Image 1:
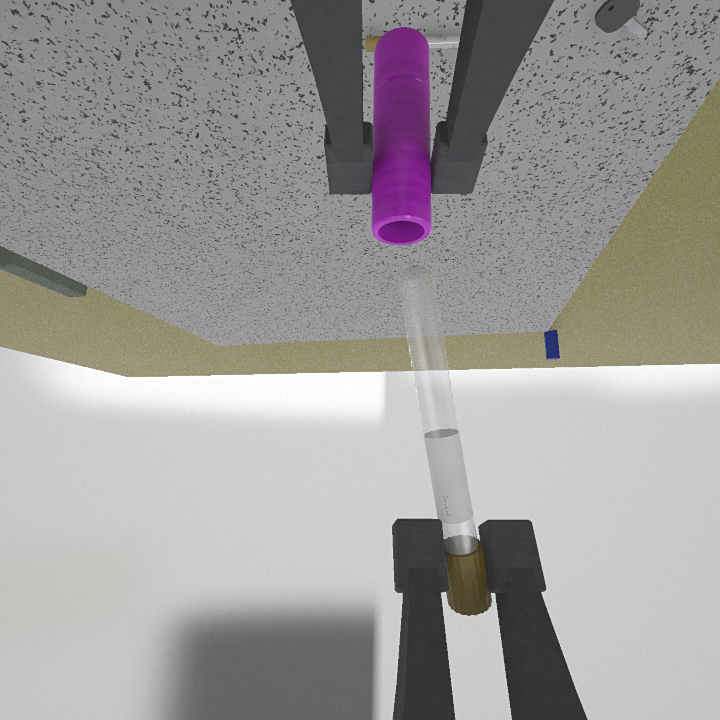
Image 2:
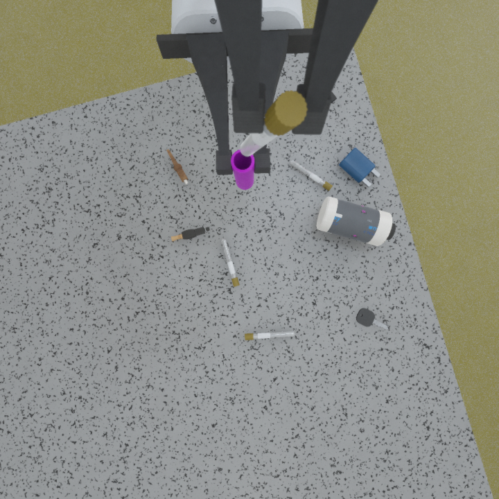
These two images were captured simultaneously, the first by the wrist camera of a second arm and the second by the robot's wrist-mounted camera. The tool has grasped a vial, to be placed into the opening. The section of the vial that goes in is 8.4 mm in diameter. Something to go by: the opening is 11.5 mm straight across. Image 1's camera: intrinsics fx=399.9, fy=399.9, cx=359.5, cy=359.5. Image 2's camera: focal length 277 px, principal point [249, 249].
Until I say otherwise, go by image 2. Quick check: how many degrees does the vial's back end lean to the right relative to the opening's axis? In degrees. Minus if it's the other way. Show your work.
Leading end at [245, 149]
50 mm back along its center line: [266, 131]
If it were straight, that would be at [243, 106]
The difference has a component of 21.3 px to the right
At about 2.4 px/mm, that's 21.3 / 2.4 = 8.9 mm
Its back end leans asin(8.9 / 50) = 10° that way, so its leading end points to the left
Final answer: 10
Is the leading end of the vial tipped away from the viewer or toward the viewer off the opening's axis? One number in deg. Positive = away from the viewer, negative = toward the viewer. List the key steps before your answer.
Leading end at [245, 149]
50 mm back along its center line: [266, 131]
If it were straight, that would be at [243, 106]
The difference has a component of 24.4 px toward the viewer
At about 2.41 px/mm, that's 24.4 / 2.41 = 10.1 mm
Its back end leans asin(10.1 / 50) = 12° that way, so its leading end points away from the viewer
Final answer: 12
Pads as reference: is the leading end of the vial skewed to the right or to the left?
Left
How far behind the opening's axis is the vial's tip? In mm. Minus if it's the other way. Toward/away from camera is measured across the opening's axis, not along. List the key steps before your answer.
Image 2: leading end at [245, 149], opening at [242, 160]
Image 1: leading end at [412, 266], opening at [401, 232]
Let g be the gap along the axis, d the offset away from image 2's camera, and s the offset to the right in image 2
s ≈ 2.7 mm
In image 2 it looks 5.9 mm out along the axis: 0.3 g + 0.95 d - 0.02 s = 5.9
In image 1 it looks 7.7 mm out along the axis: 0.89 g - 0.46 d + 0.02 s = 7.7
Solving: g = 10.2 mm, d = 3.1 mm
Final answer: 3.1
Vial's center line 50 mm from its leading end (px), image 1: [448, 473]
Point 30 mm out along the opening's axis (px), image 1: [401, 351]
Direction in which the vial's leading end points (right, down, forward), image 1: [-0.17, -0.98, -0.02]
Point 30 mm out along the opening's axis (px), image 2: [240, 142]
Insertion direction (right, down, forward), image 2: [0.01, 0.00, 1.00]
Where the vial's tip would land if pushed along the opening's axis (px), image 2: [246, 155]
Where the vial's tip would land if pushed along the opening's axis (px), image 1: [412, 226]
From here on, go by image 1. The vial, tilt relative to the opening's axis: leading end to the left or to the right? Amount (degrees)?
Left, 10°
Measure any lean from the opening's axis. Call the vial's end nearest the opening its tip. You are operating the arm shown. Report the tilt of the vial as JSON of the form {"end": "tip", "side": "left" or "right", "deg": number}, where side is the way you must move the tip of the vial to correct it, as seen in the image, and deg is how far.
{"end": "tip", "side": "right", "deg": 10}
